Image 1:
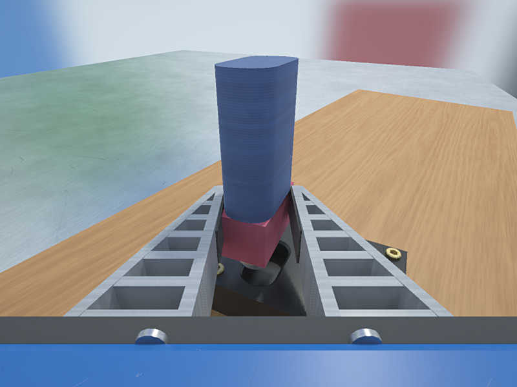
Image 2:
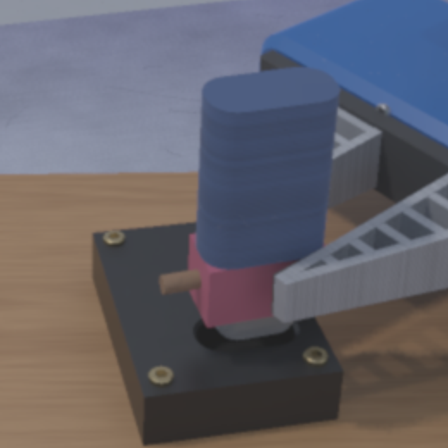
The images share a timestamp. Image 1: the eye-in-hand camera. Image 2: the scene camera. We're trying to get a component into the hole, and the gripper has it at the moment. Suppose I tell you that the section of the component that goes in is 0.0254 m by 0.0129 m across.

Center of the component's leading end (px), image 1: (259, 252)
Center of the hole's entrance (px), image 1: (266, 260)
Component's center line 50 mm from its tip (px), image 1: (259, 130)
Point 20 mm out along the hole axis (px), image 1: (268, 220)
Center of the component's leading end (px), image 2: (253, 324)
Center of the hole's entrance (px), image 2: (246, 329)
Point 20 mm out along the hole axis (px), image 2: (250, 266)
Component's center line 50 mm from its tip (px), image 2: (265, 161)
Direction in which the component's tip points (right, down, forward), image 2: [-0.01, 0.86, 0.52]
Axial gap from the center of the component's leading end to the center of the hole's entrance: 4 mm
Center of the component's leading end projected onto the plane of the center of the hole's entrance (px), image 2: (253, 335)
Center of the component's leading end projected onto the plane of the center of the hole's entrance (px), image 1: (259, 259)
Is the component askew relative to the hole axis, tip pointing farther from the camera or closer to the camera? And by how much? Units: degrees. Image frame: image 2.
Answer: Farther, 2 deg
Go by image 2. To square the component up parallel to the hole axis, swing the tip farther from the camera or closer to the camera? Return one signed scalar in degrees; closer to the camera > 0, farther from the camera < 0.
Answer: +2
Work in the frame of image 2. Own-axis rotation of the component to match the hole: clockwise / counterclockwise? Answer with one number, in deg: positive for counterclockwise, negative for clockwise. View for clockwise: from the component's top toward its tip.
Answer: -3
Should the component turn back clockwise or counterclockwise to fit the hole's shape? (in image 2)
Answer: clockwise
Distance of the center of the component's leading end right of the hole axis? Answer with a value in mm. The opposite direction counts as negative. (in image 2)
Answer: +2
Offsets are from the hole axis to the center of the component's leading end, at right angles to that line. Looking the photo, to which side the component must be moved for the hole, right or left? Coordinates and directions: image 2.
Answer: Left
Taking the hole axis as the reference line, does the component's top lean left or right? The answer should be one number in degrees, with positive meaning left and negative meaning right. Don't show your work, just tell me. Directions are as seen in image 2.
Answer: 0
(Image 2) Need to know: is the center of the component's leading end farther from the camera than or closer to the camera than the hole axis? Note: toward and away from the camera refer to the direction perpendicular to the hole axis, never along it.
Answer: Closer
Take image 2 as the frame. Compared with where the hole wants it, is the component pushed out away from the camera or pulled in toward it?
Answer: Pulled in
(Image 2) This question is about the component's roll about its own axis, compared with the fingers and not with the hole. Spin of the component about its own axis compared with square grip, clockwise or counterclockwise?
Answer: Clockwise
